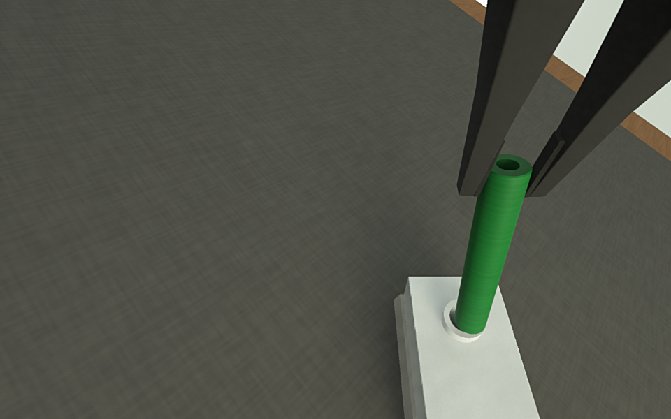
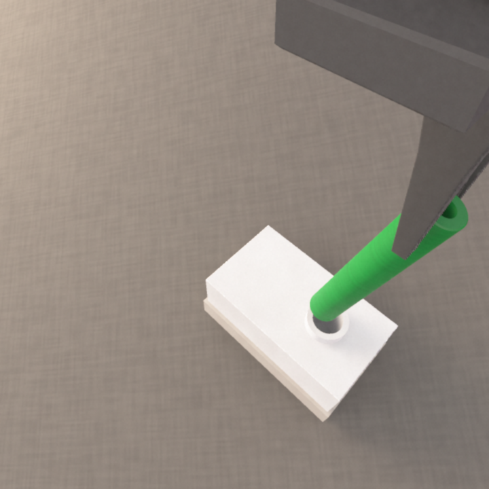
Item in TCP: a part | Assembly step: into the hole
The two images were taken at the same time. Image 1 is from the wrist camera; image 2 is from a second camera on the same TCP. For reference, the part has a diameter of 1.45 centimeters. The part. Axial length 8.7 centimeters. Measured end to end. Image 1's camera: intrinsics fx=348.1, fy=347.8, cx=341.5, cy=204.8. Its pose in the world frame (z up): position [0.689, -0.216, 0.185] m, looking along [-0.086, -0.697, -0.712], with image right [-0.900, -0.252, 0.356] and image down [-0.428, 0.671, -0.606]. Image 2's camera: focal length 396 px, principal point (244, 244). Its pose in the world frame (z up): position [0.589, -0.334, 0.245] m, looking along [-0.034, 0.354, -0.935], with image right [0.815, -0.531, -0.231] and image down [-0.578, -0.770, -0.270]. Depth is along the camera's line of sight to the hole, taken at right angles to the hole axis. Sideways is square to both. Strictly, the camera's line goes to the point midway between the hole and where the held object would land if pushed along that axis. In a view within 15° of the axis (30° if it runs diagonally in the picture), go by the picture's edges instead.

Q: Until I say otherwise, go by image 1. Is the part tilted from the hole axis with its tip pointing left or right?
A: Right
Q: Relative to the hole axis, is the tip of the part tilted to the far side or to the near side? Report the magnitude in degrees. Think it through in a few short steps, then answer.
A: Tip at (469, 320)
50 mm back along its center line: (487, 246)
If it were straight, that would be at (504, 266)
The difference has a component of 11.2 px to the far side
At about 2.08 px/mm, that's 11.2 / 2.08 = 5.4 mm
Its tail end leans asin(5.4 / 50) = 6° that way, so its tip points to the near side
Answer: 6 degrees to the near side
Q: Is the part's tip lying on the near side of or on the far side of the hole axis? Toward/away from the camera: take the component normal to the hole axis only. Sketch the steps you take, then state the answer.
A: Image 1: tip at (469, 320), hole at (464, 317)
Image 2: tip at (324, 306), hole at (328, 319)
Let g be the gap along the axis, d the offset away from image 1's camera, and s the offset to the right in image 1
s ≈ 2.5 mm
In image 1 it looks 0.2 mm out along the axis: 0.47 g + 0.88 d - 0.01 s = 0.2
In image 2 it looks 4.2 mm out along the axis: 0.43 g - 0.69 d - 0.58 s = 4.2
Solving: g = 7.3 mm, d = -3.6 mm
Answer: Near side
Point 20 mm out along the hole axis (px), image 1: (475, 300)
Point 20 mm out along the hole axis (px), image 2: (337, 301)
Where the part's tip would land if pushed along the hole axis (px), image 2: (321, 312)
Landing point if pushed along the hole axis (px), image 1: (466, 326)
